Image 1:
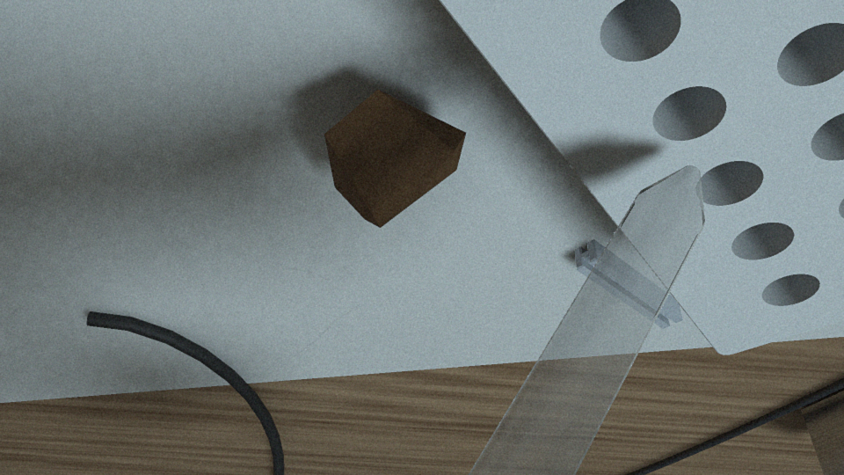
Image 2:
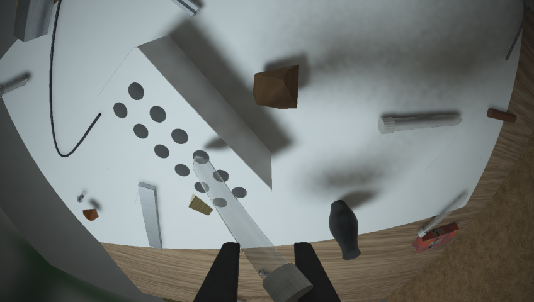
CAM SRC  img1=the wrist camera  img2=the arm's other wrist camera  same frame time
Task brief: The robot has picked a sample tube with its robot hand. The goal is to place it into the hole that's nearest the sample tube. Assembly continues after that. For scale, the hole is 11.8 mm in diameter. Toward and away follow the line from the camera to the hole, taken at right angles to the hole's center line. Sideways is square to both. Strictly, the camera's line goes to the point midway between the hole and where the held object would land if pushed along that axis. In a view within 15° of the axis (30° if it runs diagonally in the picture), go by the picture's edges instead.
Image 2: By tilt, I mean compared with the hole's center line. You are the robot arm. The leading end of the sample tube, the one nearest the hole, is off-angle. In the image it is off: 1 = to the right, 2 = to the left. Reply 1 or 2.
2
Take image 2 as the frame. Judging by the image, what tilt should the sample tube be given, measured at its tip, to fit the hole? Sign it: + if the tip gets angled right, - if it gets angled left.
27°
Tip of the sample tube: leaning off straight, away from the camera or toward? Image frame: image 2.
Away
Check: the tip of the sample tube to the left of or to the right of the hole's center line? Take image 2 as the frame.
Left
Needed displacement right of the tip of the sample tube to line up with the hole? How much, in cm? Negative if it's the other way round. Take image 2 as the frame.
+0.26
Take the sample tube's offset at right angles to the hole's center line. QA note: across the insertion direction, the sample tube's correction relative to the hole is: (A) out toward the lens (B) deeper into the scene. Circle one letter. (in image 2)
B
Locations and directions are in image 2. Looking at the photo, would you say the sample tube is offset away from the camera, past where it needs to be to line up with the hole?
No
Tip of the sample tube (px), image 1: [691, 171]
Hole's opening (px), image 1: [689, 114]
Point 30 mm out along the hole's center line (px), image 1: [737, 257]
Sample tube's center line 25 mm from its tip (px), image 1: [631, 279]
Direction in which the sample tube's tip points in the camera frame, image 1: [0.54, -0.68, 0.50]
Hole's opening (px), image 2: [201, 157]
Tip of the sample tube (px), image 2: [196, 157]
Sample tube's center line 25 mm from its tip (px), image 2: [210, 179]
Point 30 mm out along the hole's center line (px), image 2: [189, 188]
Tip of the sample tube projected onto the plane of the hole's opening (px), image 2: [199, 150]
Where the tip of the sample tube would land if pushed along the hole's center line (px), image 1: [681, 139]
